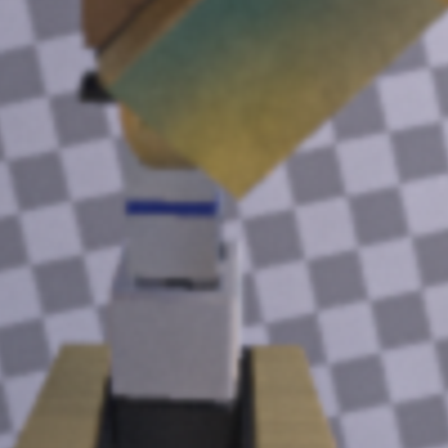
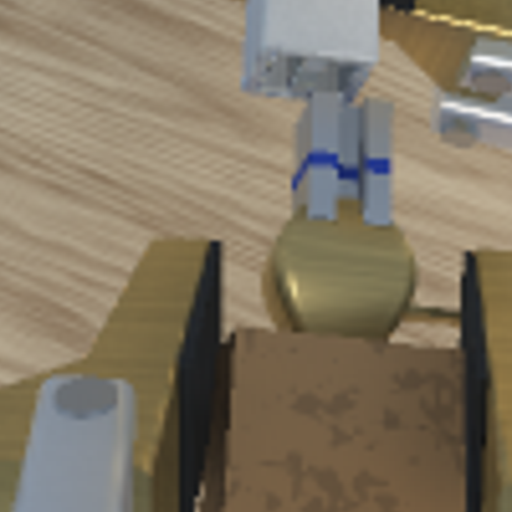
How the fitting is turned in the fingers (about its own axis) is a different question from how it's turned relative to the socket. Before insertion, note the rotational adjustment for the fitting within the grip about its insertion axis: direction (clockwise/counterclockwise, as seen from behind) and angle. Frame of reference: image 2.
Counterclockwise, 15°

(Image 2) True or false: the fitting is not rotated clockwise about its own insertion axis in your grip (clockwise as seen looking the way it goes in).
False

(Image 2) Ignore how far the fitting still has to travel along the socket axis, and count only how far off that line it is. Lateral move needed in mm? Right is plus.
-3.5 mm

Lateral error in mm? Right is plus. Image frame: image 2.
3.5 mm

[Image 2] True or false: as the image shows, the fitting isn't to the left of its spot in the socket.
True
